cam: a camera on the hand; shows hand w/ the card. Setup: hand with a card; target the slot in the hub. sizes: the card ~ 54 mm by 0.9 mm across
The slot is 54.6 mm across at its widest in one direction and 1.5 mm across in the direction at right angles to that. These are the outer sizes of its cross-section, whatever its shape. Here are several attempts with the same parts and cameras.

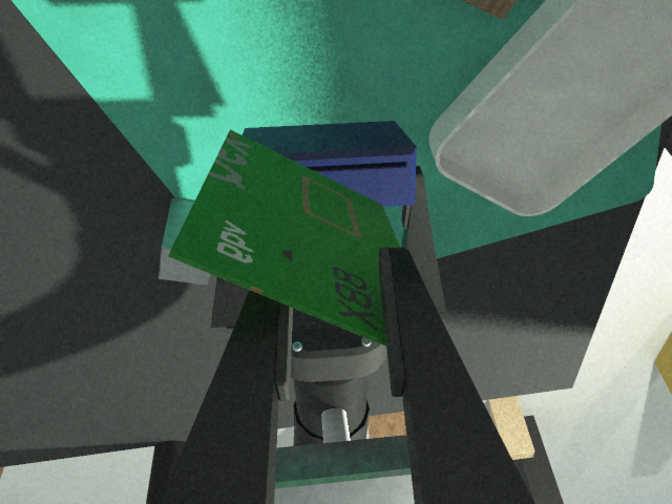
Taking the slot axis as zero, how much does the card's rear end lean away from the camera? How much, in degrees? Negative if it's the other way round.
0.0
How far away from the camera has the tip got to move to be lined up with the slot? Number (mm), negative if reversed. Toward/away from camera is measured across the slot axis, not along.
6
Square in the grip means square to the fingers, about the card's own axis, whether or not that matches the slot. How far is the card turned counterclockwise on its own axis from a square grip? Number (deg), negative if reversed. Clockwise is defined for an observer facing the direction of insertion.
-30.1
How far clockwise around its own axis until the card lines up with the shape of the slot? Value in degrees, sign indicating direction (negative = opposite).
-30.2
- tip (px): [308, 169]

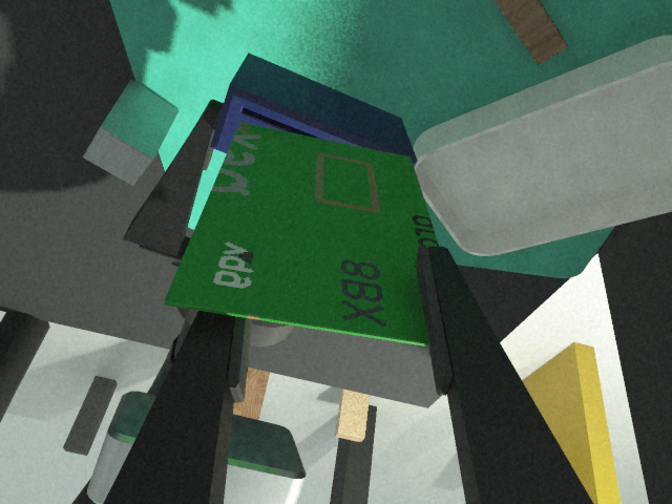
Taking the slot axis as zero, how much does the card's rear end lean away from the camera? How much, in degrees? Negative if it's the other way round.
1.2
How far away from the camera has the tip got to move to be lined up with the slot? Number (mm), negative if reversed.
3
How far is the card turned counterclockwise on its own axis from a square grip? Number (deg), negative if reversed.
-13.9
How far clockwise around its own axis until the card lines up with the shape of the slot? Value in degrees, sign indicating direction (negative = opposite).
10.8
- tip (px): [326, 141]

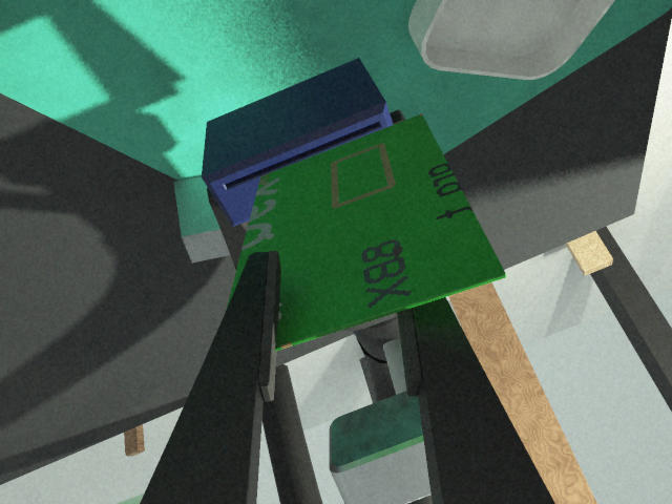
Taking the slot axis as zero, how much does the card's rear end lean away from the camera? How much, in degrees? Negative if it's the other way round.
-7.4
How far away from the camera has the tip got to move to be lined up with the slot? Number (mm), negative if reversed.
3
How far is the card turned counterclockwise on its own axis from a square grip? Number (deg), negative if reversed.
20.2
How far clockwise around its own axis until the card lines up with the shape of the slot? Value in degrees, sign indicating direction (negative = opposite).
1.4
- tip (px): [339, 146]

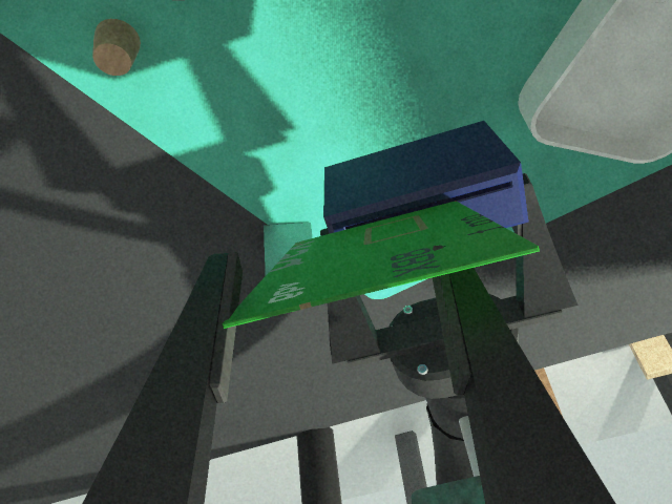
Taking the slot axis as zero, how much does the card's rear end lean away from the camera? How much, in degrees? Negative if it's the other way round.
-20.7
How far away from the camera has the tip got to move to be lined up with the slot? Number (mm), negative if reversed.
0
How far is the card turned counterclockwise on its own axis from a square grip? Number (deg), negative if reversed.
13.4
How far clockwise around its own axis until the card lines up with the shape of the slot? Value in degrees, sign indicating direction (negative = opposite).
-1.1
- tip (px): [374, 223]

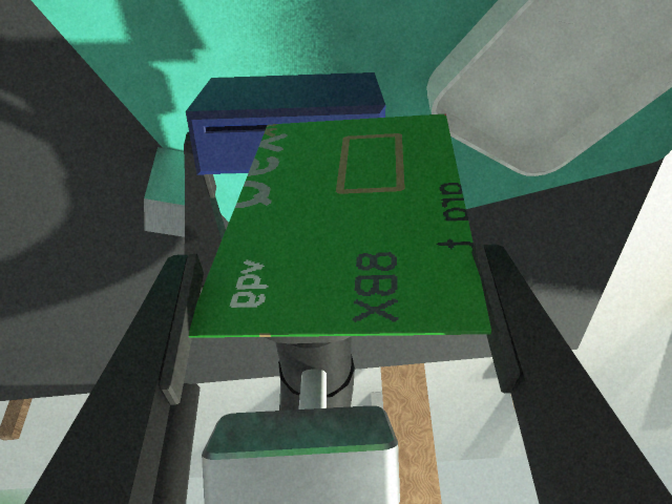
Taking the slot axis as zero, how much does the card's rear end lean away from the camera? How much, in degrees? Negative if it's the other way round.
7.6
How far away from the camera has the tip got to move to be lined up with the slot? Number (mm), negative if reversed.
7
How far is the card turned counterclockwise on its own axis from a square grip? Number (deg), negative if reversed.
4.2
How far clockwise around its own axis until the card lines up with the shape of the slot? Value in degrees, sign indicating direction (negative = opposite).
3.9
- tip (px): [355, 120]
